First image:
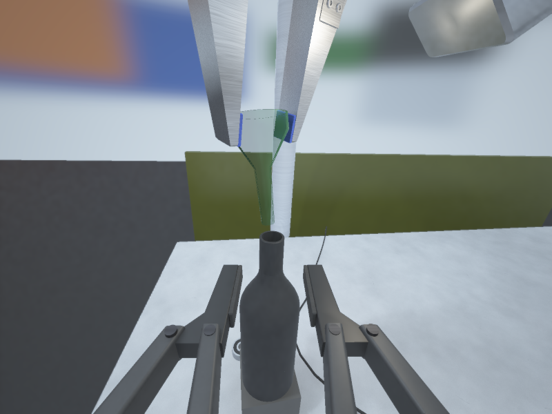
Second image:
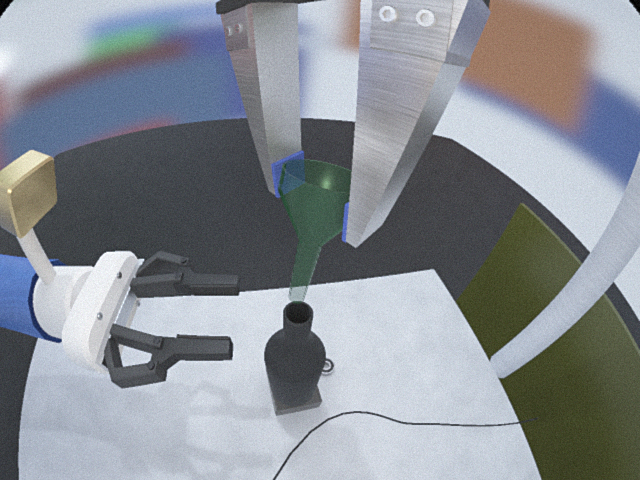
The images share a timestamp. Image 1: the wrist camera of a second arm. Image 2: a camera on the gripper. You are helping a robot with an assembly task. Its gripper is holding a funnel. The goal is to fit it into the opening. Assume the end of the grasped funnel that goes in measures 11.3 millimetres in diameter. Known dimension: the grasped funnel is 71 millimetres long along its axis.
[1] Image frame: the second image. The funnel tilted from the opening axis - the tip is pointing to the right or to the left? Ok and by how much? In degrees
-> Left, 7°
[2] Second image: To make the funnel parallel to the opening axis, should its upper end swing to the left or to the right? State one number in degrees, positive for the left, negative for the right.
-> 7
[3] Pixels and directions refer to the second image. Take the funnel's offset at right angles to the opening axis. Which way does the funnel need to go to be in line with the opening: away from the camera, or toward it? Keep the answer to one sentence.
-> It needs to go toward the camera.
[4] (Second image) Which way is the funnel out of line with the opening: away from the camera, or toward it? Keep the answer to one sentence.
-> It is out of line away from the camera.
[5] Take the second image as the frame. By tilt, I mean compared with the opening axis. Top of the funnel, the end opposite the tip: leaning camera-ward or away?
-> Away
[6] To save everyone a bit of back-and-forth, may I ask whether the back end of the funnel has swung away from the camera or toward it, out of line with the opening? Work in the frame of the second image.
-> Away
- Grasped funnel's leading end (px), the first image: (268,223)
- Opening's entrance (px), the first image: (271,236)
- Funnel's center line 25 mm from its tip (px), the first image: (264,188)
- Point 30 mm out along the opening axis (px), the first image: (273,197)
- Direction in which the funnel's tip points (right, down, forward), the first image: [0.08, 0.96, 0.25]
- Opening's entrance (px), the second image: (298,312)
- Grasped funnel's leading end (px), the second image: (296,297)
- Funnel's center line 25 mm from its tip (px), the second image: (305,263)
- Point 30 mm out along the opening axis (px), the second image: (301,280)
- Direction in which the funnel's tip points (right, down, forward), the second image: [-0.24, 0.80, 0.55]
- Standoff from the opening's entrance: 11 mm
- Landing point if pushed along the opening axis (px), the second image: (295,308)
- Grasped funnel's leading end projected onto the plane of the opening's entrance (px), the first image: (267,237)
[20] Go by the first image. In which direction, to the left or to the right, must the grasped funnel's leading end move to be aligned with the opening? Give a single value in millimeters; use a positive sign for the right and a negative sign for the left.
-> 3
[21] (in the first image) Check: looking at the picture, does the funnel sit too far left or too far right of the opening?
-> Too far left
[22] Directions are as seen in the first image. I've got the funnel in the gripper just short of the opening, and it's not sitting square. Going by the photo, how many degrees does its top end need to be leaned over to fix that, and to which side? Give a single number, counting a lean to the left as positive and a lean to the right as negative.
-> -7°
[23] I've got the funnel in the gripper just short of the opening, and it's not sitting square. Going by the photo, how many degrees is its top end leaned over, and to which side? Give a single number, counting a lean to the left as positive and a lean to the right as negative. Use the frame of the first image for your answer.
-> 7°
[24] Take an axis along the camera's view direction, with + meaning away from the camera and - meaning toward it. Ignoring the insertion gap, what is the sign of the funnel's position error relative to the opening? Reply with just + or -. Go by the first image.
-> -
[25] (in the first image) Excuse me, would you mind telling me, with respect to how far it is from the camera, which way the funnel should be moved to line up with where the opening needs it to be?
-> Farther from the camera
